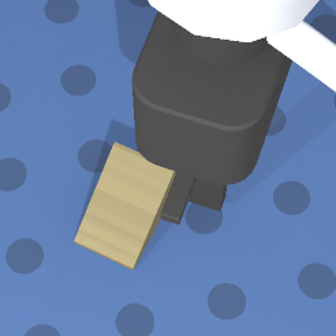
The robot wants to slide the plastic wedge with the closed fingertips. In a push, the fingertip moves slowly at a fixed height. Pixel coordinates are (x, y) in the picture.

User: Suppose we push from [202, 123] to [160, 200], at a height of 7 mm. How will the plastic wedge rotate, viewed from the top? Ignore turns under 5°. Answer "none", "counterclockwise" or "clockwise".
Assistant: clockwise
